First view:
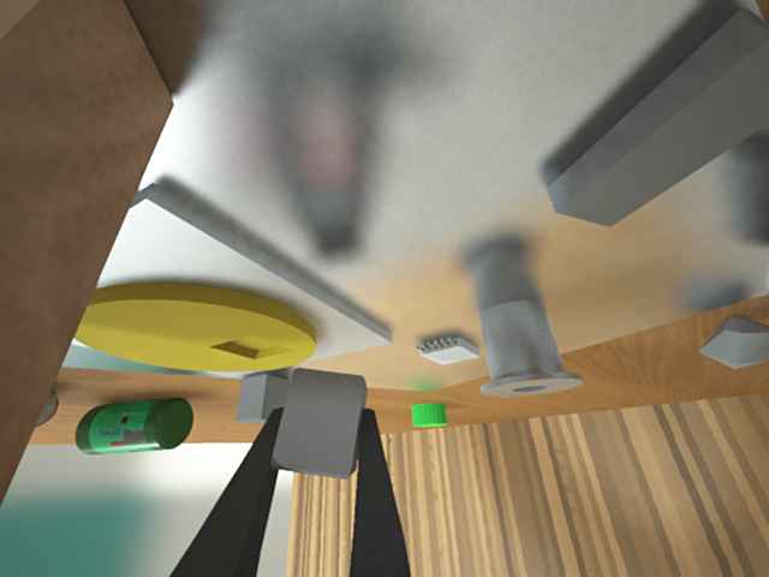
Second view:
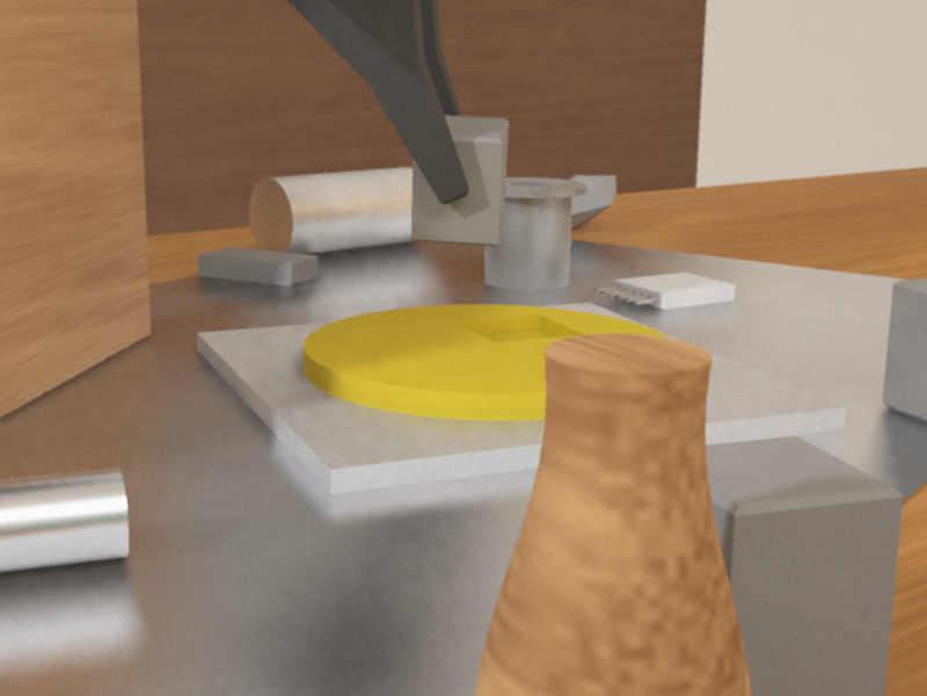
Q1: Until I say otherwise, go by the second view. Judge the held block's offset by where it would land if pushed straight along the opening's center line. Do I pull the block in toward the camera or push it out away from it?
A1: Pull it in toward the camera, 35.9 mm.

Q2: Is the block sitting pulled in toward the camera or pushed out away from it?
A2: Pushed out away from the camera, 35.9 mm.

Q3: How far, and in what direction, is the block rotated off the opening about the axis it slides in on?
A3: 28 degrees clockwise

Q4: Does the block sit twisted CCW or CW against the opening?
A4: It sits twisted 28° CW.

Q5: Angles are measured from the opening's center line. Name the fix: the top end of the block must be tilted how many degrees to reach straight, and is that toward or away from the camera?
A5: 10 degrees away from the camera

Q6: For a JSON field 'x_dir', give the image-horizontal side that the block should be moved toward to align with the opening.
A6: right

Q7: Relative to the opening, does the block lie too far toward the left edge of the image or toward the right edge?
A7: It lies too far toward the left edge.
